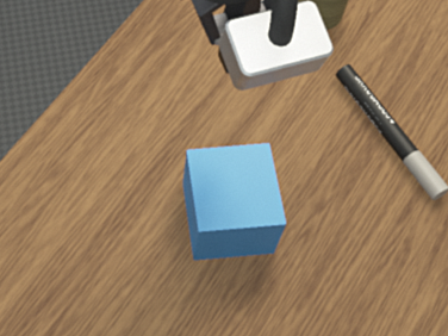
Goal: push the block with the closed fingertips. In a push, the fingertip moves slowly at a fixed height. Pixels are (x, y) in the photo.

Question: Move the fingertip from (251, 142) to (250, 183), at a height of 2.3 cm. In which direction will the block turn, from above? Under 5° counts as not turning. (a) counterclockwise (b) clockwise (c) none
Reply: b
